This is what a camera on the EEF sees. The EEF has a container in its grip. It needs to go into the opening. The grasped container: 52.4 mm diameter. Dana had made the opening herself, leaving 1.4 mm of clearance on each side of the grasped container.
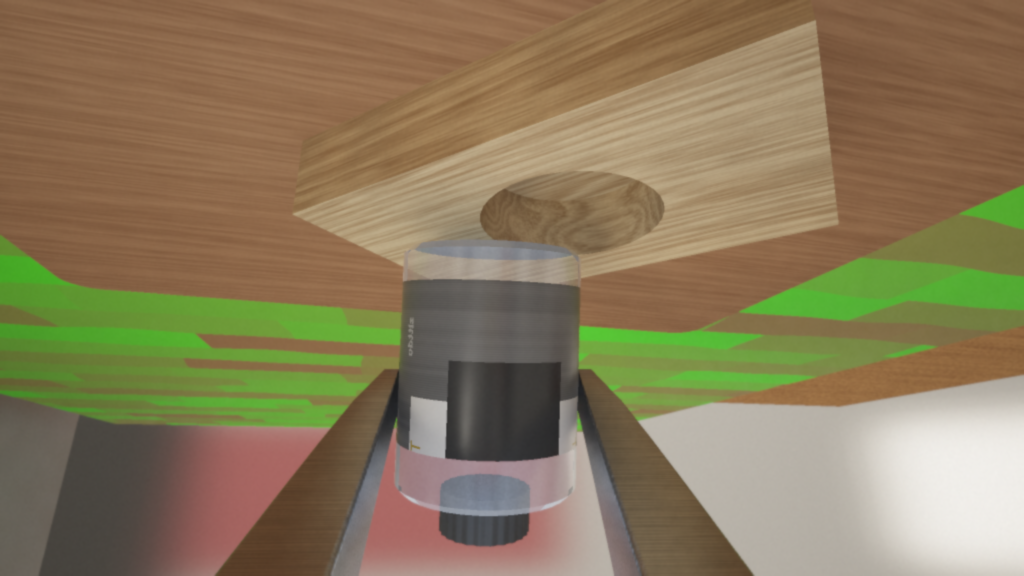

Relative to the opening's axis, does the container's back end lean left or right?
left
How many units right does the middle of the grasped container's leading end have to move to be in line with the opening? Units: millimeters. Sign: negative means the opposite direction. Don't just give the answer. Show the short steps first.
Leading end at [493, 251], opening at [570, 219]
Gap along the axis ≈ 9.7 mm
Pushed straight in, it lands at [493, 222]
Its miss has a component of 77.3 px left
Scale that way ≈ 3.29 px/mm
Offset = 77.3 / 3.29 = 23.5 mm
Answer: 23.5
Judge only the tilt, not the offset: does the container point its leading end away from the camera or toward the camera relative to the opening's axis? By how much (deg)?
17° toward
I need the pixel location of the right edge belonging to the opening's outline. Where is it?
[662, 217]
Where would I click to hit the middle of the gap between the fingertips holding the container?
[488, 381]
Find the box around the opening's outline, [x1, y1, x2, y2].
[480, 171, 664, 255]
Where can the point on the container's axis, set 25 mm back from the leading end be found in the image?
[490, 335]
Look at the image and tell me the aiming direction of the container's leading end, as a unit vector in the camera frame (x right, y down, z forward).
[0.03, -1.00, 0.05]
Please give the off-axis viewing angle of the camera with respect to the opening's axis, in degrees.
63
